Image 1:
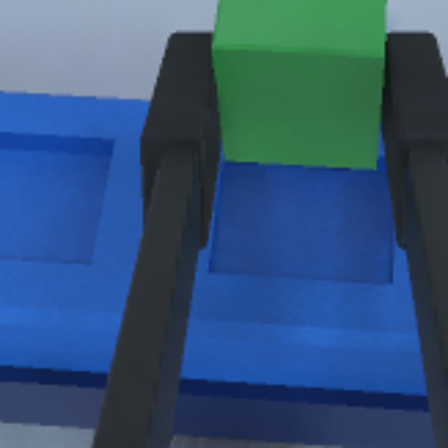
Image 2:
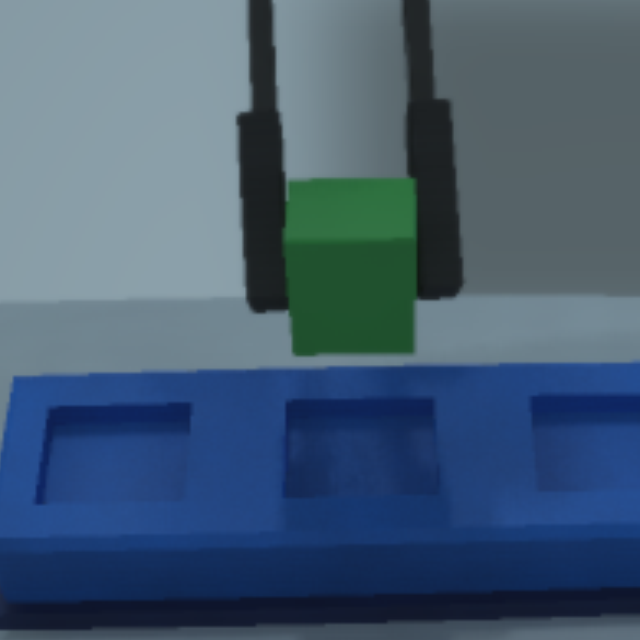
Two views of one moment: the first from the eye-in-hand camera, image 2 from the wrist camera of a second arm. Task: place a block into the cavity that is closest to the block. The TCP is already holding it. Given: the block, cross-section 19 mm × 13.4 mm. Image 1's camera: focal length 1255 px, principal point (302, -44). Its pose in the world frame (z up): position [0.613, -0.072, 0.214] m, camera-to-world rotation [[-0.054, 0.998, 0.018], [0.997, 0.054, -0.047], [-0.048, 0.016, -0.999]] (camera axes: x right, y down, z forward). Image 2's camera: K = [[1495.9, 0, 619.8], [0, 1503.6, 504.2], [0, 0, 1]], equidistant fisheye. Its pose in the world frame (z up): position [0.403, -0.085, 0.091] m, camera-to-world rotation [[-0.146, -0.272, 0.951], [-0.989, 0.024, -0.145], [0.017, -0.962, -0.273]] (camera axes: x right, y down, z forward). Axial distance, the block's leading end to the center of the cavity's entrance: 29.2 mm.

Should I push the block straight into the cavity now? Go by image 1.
Yes. It's lined up and straight, so push it straight in.

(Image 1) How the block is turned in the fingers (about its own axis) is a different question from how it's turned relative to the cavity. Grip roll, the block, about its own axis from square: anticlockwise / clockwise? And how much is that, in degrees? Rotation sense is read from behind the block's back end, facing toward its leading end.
4.1 deg clockwise

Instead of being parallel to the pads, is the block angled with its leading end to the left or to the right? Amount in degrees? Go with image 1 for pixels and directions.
0.5 deg right
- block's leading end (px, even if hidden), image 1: (303, 121)
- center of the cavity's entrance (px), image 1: (305, 212)
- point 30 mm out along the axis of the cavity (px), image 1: (305, 103)
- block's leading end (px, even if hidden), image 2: (354, 323)
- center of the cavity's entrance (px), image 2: (360, 446)
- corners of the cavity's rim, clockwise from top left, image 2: (286, 400), (434, 396), (438, 494), (282, 498)
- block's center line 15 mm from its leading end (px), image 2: (352, 257)
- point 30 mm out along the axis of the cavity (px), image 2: (354, 331)
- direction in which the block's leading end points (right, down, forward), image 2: [-0.11, 0.56, 0.82]
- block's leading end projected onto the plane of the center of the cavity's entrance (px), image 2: (360, 435)
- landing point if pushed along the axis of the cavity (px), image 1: (304, 226)
